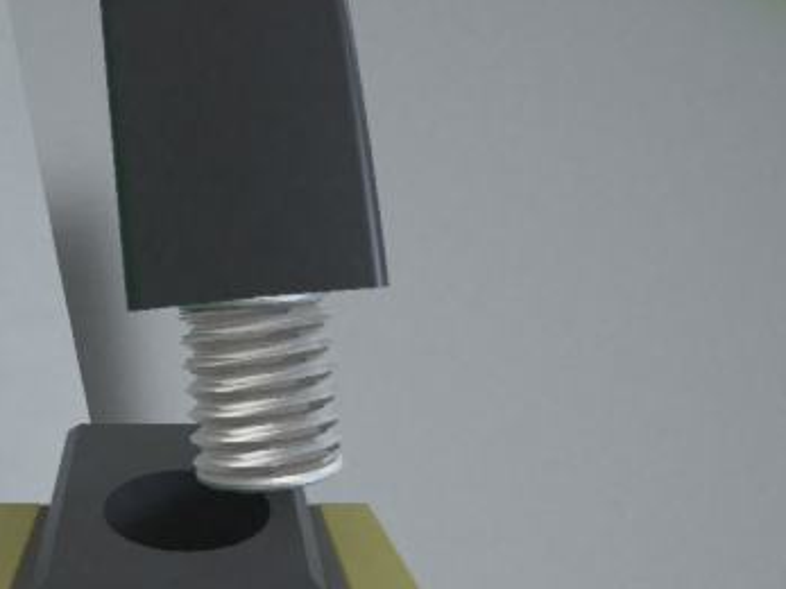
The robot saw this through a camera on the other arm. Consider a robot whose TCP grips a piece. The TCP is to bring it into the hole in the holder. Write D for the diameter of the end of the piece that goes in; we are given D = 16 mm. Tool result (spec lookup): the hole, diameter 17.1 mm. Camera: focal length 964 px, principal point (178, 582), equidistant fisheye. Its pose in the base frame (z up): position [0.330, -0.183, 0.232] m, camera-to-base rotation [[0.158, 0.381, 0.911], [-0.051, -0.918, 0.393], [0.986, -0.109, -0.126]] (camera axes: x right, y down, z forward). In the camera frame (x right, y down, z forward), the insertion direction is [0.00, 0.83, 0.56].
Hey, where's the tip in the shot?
(269, 472)
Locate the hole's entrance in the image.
(187, 507)
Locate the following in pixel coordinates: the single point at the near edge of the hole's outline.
(182, 552)
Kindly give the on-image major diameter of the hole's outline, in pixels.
167 px
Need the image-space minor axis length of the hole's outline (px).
82 px
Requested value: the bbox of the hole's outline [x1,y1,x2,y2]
[103, 469, 270, 551]
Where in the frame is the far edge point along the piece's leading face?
(269, 456)
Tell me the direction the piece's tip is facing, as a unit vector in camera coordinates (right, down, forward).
[0.11, 0.93, 0.35]
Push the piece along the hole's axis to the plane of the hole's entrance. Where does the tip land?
(268, 489)
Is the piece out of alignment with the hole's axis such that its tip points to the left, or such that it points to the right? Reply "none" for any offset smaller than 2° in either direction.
right
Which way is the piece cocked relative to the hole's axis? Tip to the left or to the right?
right
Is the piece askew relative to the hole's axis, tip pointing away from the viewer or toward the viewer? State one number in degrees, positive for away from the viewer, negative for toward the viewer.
-12.9
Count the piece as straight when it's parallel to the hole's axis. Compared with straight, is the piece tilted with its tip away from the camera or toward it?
It's tilted with its tip toward the camera.
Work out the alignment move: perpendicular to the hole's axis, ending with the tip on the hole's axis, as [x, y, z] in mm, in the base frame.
[-3.5, -2.9, -8.4]
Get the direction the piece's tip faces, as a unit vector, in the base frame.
[0.69, -0.72, -0.03]
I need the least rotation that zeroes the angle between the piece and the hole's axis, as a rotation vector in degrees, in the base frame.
[6, 5, 13]
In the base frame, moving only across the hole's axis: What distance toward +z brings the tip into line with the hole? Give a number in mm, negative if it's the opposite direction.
-8.4
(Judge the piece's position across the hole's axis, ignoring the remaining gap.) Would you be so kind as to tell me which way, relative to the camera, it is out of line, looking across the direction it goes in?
Away from the camera
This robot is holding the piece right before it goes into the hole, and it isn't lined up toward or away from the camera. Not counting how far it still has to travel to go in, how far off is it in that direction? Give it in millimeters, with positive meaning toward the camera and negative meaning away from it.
-4.4 mm
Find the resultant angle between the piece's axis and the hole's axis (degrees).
14.8°
